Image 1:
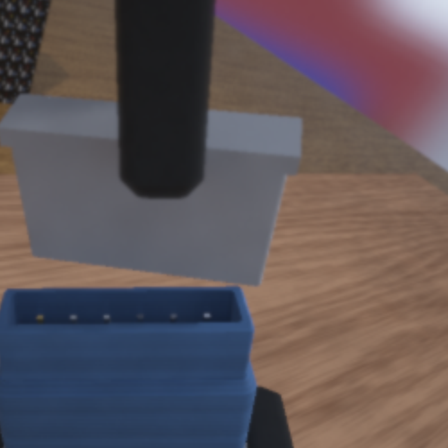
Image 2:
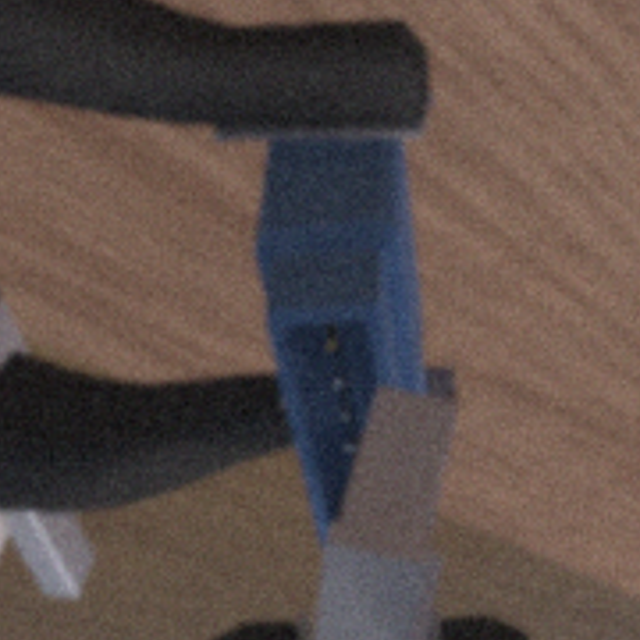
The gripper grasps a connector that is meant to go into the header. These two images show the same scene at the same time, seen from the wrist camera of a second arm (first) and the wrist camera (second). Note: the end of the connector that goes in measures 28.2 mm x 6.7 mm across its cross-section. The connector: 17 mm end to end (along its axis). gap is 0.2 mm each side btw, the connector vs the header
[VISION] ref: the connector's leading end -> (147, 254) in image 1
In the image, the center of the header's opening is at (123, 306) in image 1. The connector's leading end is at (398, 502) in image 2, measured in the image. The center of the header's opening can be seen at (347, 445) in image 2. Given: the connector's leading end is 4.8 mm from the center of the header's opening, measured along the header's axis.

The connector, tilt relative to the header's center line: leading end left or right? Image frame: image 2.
Right

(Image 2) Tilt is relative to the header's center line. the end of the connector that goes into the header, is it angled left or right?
right

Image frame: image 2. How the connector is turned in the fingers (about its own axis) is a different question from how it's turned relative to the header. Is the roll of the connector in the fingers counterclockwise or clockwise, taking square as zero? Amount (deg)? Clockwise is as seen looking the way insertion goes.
6 degrees clockwise

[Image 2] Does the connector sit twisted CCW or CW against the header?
It sits twisted 13° CW.

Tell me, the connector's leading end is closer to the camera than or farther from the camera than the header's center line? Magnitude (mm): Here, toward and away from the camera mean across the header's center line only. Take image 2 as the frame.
2 mm farther

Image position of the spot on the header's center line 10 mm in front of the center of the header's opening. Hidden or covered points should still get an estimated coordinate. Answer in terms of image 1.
(122, 233)

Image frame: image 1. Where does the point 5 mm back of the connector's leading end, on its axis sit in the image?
(147, 222)

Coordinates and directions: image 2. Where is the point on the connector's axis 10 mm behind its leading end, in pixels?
(376, 591)

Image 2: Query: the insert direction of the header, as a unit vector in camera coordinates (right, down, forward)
[0.02, -0.77, 0.64]

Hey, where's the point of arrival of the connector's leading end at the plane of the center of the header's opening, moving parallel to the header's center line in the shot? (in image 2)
(398, 464)

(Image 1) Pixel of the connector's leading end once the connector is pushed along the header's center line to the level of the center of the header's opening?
(146, 287)

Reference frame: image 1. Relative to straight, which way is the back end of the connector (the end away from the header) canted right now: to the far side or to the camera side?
Camera side

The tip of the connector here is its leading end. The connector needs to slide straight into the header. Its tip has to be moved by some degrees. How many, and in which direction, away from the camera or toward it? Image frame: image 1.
11 degrees, toward the camera.
